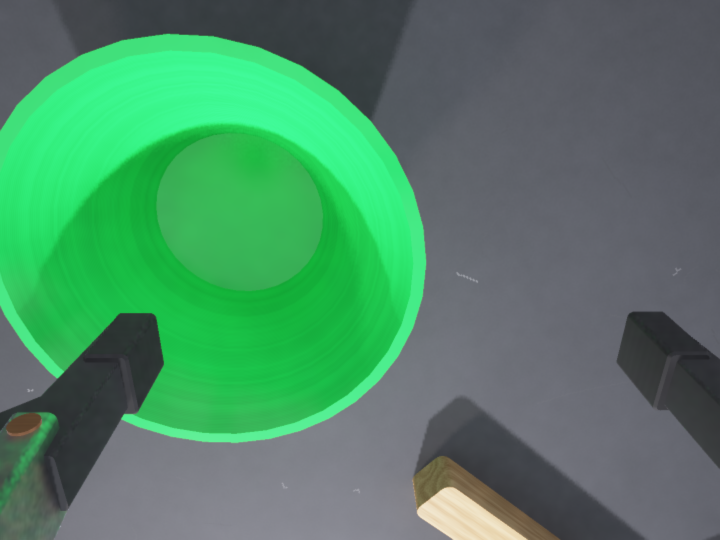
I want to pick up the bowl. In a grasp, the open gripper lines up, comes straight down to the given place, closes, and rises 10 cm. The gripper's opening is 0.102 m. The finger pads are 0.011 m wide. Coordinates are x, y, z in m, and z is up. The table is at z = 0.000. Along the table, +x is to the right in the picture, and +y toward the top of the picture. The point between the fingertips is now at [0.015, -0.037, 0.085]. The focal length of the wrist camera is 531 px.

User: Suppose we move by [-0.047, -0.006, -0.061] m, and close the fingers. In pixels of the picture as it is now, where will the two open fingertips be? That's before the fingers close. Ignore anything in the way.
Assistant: [78, 257] and [389, 257]

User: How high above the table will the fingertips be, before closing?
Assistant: 0.024 m

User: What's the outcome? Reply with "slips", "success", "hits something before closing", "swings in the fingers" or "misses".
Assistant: hits something before closing
